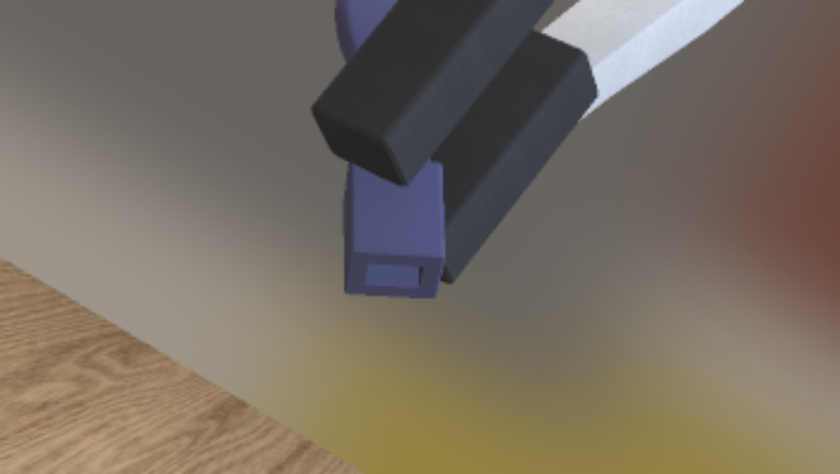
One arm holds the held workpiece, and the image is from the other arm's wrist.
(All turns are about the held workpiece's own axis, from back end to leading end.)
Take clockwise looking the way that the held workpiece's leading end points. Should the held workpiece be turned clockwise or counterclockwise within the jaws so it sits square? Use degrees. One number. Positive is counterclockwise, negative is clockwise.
-23
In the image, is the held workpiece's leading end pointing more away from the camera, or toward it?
toward
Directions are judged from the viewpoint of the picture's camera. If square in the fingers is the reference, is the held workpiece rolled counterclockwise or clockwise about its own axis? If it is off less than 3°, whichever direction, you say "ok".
clockwise
